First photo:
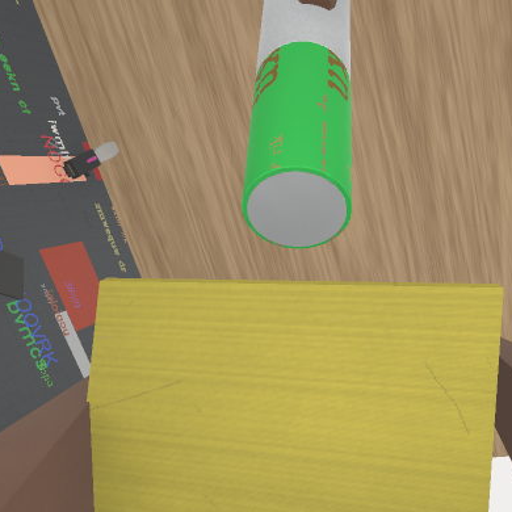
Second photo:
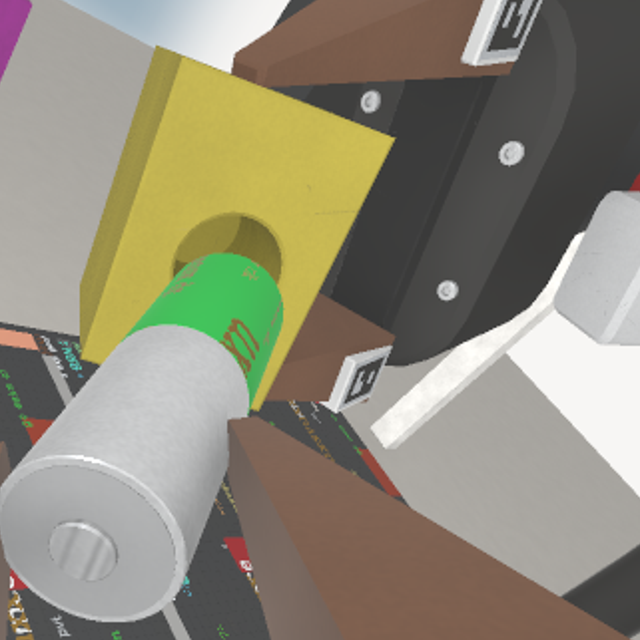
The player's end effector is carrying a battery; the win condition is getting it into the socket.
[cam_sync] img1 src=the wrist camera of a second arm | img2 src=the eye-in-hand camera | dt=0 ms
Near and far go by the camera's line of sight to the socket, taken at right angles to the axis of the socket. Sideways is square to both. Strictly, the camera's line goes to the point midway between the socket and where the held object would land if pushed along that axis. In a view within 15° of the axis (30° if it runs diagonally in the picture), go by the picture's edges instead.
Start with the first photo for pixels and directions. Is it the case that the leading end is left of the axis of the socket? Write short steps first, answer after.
Leading end at [296, 213], socket at [295, 310]
Gap along the axis ≈ 19.6 mm
Pushed straight in, it lands at [287, 314]
Its miss has a component of 7.3 px left
Scale that way ≈ 5.43 px/mm
Offset = 7.3 / 5.43 = 1.3 mm
Final answer: yes

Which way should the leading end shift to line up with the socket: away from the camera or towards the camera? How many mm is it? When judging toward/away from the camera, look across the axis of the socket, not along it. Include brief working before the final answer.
The first photo: leading end at [296, 213], socket at [295, 310]
The second photo: leading end at [222, 312], socket at [228, 272]
Let g be the gap along the axis, d the offset away from the first photo's camera, and s the offset to the right in the first photo
s ≈ -1.3 mm
In the first photo it looks 18.3 mm out along the axis: 0.98 g - 0.22 d = 18.3
In the second photo it looks -4.1 mm across the axis (right is positive): -0.79 d + 0.61 s = -4.1
Solving: g = 19.6 mm, d = 4.2 mm
Final answer: towards, 4.2 mm

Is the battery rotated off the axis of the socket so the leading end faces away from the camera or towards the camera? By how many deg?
towards, 21°
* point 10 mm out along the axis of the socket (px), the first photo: [300, 256]
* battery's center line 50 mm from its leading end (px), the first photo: [304, 47]
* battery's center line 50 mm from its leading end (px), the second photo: [141, 450]
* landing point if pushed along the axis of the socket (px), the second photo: [206, 278]
